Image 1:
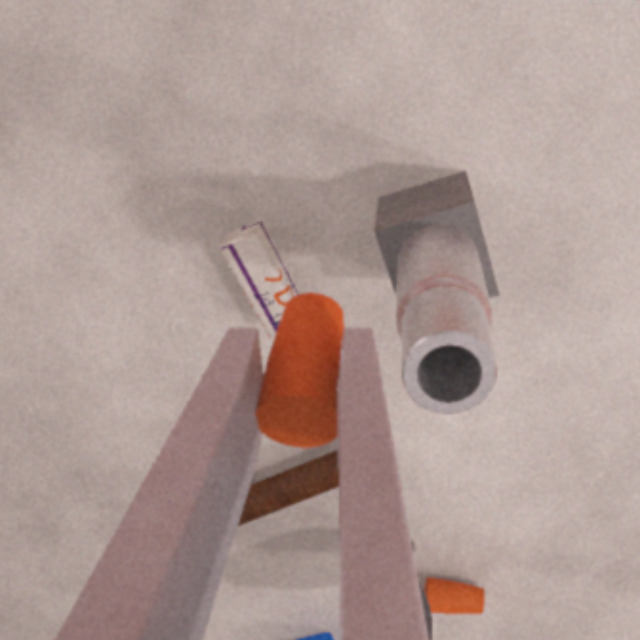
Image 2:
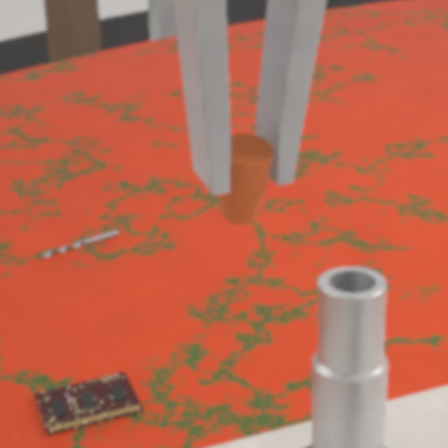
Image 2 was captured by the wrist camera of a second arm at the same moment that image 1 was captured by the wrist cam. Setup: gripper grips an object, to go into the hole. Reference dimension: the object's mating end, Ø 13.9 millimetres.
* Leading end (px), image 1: (314, 314)
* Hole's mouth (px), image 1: (449, 374)
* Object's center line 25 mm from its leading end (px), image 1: (298, 422)
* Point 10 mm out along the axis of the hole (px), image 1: (451, 397)
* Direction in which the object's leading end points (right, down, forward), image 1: [0.04, -0.77, 0.64]
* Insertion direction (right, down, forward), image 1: [0.02, -0.47, 0.88]
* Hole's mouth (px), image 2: (352, 281)
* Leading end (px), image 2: (239, 212)
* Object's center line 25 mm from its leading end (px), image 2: (247, 149)
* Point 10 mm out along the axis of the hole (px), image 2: (353, 252)
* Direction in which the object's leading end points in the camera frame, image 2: [-0.14, 0.55, 0.82]
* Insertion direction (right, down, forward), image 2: [0.00, 0.81, 0.58]
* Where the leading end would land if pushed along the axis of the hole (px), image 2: (242, 267)
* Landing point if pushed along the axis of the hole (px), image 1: (323, 277)

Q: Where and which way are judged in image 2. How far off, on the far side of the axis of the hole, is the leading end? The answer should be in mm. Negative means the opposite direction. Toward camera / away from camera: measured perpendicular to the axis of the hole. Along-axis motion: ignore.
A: 10

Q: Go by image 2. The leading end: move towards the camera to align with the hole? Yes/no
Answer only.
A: Yes

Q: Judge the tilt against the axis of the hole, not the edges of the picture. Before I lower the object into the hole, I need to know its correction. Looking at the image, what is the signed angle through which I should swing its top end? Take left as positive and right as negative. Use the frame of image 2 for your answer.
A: 8°

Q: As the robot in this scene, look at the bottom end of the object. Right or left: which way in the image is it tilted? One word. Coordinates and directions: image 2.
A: left

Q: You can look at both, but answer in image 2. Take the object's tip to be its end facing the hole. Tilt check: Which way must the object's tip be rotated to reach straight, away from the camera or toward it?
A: The tip must be rotated 21° toward the camera.

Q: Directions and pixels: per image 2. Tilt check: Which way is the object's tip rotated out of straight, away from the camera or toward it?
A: The tip is rotated 21° away from the camera.
